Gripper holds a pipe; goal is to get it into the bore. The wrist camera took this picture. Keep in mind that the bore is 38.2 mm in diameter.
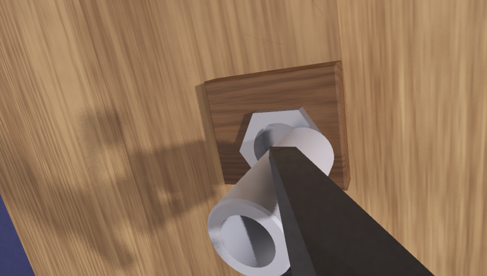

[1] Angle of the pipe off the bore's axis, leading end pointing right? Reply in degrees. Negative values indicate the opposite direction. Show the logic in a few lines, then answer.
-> Leading end at [304, 154]
50 mm back along its center line: [277, 194]
If it were straight, that would be at [277, 191]
The difference has a component of 0.1 px left
At about 2.0 px/mm, that's 0.1 / 2.0 = 0.0 mm
Its back end leans asin(0.0 / 50) = 0° that way
=> 0
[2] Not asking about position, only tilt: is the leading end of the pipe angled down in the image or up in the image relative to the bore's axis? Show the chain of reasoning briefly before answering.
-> Leading end at [304, 154]
50 mm back along its center line: [277, 194]
If it were straight, that would be at [277, 191]
The difference has a component of 2.9 px down in the image
At about 1.79 px/mm, that's 2.9 / 1.79 = 1.6 mm
Its back end leans asin(1.6 / 50) = 2° that way, so its leading end points up in the image
=> Up
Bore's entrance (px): [280, 150]
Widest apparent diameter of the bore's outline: 58 px
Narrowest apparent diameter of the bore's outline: 51 px
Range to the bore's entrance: 19.3 cm
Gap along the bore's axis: 0.7 mm
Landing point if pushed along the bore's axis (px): [304, 154]
